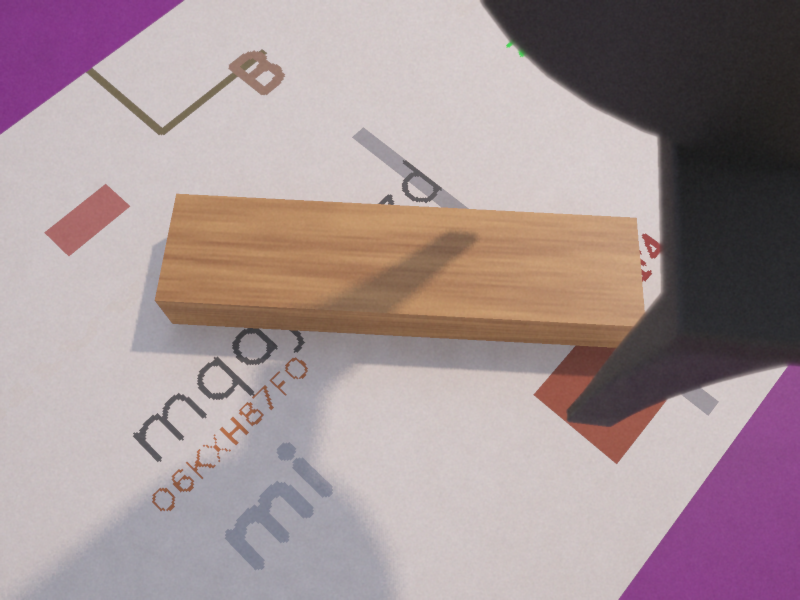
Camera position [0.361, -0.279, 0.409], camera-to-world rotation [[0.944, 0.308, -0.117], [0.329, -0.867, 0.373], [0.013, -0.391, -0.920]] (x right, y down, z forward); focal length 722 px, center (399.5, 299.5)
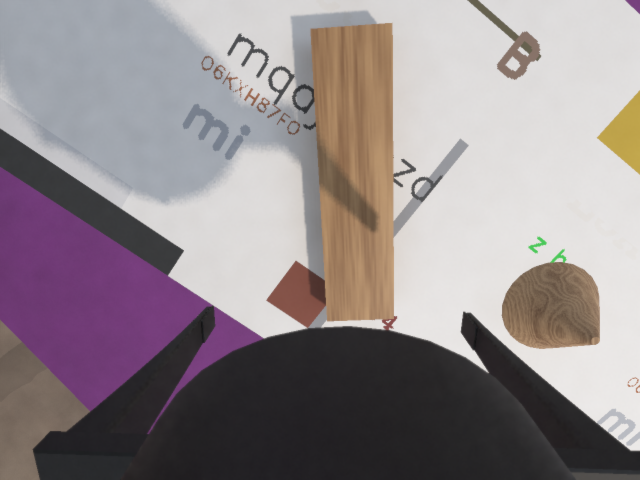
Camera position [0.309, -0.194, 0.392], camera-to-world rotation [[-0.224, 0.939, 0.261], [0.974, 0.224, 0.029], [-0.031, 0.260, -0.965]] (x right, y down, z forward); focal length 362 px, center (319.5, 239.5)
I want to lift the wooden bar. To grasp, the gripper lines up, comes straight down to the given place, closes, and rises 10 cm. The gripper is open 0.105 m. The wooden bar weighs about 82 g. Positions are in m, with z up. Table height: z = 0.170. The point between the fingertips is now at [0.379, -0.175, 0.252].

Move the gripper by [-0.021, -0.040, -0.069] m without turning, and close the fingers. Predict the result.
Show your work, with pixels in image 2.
Open fingertips: [190, 216] and [367, 218]
Their height above the table: 0.012 m
Way in: a finger hits the wooden bar at [368, 230].
Answer: A finger hits the wooden bar on the way in.
